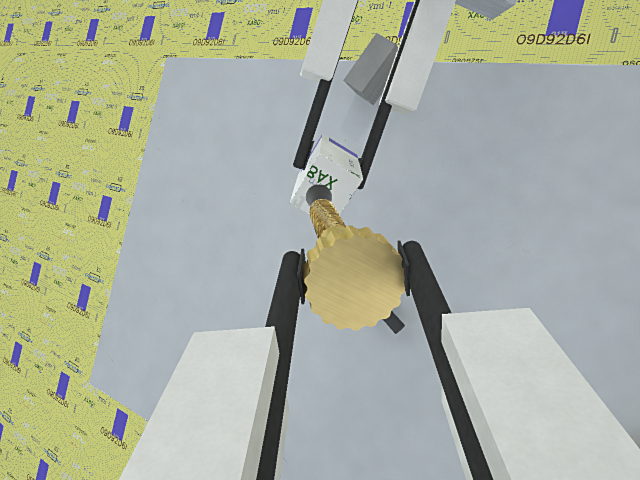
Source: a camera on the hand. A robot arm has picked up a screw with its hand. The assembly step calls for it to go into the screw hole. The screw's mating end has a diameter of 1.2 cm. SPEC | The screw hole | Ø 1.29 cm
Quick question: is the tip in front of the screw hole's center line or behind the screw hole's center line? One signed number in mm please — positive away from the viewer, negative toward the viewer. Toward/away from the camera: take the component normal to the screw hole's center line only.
+1
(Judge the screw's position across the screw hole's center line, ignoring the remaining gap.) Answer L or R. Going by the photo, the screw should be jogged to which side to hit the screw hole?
L
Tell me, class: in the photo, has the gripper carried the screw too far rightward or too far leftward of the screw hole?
It has carried it too far rightward.
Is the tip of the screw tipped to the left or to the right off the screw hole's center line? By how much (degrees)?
Left, 8°
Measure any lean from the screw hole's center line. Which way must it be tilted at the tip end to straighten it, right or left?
right
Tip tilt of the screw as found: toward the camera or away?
As found, the tip is tilted 5° away from the camera.
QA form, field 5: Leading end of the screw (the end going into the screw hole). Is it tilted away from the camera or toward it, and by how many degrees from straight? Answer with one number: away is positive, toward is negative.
5°
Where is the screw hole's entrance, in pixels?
(318, 197)
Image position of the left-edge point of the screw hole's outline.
(305, 195)
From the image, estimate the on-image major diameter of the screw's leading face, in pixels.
26 px
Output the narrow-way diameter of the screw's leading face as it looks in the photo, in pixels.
24 px
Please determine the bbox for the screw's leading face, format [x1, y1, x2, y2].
[309, 198, 334, 223]
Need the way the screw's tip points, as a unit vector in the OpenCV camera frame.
[-0.12, -0.32, 0.94]
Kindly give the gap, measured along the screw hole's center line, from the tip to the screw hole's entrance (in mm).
17 mm
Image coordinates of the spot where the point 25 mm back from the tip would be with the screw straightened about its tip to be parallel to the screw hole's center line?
(320, 232)
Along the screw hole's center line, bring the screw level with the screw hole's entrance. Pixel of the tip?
(322, 199)
